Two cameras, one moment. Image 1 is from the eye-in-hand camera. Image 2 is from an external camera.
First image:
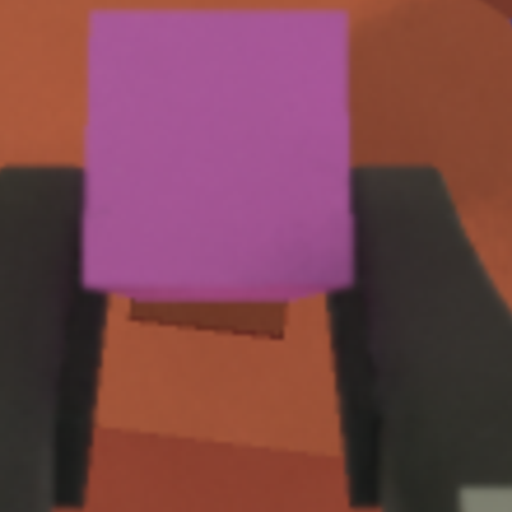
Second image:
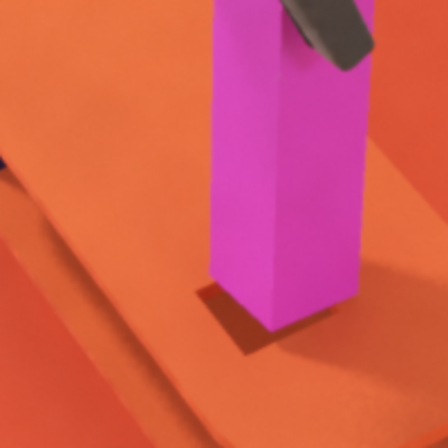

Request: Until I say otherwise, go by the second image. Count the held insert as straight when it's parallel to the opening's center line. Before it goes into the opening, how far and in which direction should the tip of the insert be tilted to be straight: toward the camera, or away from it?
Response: 6° away from the camera
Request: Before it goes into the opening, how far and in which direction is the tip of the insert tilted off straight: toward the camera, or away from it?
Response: 6° toward the camera
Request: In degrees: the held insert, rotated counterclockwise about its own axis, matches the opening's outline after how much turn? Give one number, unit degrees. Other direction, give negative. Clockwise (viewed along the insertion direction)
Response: -7
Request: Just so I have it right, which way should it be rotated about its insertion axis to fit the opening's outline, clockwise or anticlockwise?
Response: Clockwise
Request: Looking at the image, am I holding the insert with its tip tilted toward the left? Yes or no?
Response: Yes
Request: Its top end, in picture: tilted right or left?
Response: right
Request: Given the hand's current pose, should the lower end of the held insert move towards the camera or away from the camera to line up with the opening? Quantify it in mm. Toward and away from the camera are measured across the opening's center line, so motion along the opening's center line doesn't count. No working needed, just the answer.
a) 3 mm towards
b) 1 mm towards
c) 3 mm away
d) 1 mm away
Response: b
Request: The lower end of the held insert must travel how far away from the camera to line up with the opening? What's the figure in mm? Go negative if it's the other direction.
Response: -1
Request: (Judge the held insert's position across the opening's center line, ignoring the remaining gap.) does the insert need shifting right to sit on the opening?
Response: no
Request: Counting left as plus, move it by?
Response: 2 mm
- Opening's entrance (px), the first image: (215, 248)
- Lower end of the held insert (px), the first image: (217, 218)
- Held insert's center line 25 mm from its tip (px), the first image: (217, 202)
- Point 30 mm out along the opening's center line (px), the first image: (220, 306)
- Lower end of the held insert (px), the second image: (283, 284)
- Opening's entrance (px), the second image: (266, 301)
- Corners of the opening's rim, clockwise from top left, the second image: (193, 291), (287, 247), (340, 311), (245, 356)
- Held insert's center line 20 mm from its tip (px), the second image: (287, 161)
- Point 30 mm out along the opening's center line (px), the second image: (240, 132)
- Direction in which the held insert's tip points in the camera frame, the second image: [-0.05, 0.74, 0.67]
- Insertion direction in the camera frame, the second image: [0.07, 0.66, 0.75]
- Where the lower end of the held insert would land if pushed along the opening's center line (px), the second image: (284, 291)
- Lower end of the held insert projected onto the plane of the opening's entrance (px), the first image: (217, 216)
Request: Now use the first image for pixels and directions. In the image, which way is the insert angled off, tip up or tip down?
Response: Tip down
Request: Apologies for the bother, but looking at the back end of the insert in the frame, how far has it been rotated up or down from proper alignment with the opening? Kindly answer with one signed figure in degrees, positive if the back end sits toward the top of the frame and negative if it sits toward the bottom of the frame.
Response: +10°
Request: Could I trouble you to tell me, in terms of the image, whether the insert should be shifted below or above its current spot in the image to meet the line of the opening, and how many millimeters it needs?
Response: Below, 3 mm
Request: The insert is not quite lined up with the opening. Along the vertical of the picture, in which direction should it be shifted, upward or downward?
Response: Downward
